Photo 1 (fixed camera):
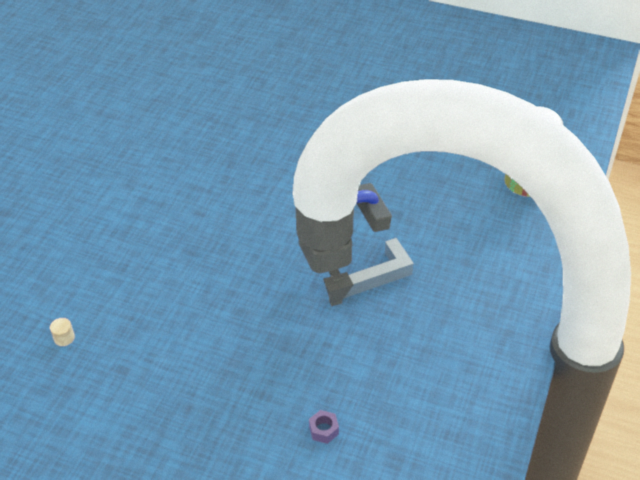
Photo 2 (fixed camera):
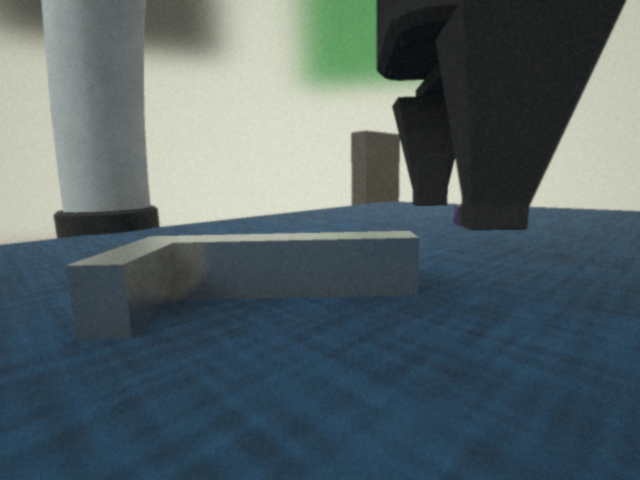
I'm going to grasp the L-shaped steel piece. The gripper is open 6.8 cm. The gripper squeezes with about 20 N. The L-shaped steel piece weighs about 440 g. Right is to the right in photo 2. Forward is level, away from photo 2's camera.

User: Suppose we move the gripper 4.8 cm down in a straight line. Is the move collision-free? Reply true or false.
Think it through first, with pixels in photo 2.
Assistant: Path of the gripper's tip: (452, 213) to (447, 331)
Height above the table: 3.2 cm to -1.7 cm
After 3.2 cm, a finger hits the table at (412, 266).
Answer: false
